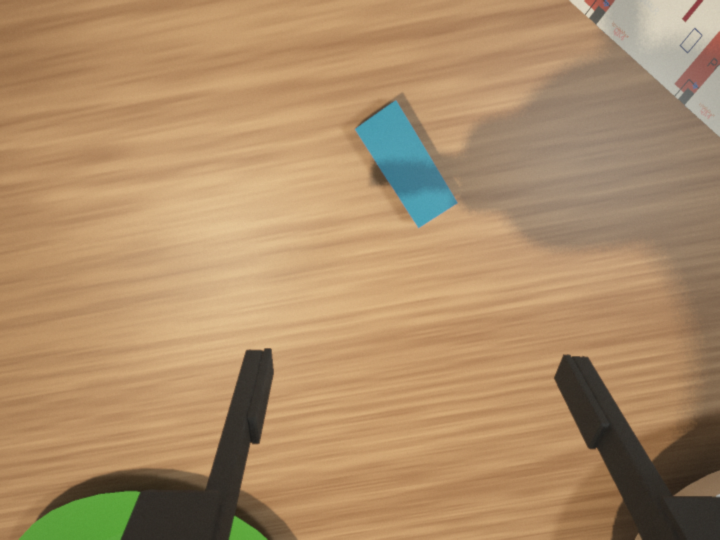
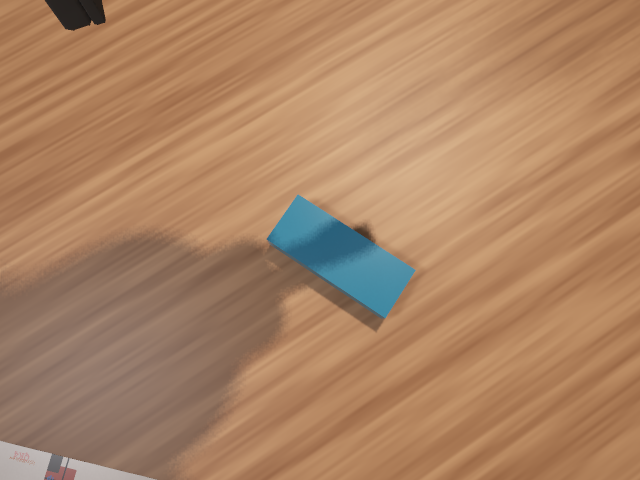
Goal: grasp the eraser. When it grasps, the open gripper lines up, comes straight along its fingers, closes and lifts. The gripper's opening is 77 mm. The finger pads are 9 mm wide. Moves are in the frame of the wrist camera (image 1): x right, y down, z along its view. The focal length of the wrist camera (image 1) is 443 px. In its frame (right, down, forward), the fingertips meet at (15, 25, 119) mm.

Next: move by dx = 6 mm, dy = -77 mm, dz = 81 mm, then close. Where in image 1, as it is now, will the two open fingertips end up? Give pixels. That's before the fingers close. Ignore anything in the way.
(320, 152) and (490, 158)

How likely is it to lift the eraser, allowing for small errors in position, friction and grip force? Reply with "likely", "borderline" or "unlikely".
borderline
